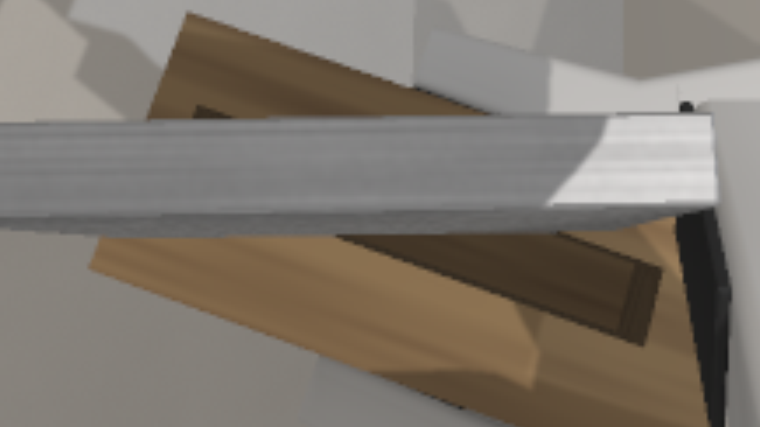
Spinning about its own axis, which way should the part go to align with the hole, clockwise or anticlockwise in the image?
It should go clockwise.

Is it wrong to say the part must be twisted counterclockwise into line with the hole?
Yes

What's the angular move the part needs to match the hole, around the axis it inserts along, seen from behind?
18.6 degrees clockwise

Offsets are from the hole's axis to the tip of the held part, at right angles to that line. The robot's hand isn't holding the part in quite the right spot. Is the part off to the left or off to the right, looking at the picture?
It's off to the left.

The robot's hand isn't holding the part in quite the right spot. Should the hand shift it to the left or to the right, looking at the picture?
It should shift it to the right.

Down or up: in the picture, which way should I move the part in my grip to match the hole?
down

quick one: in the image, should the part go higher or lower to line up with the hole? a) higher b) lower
b
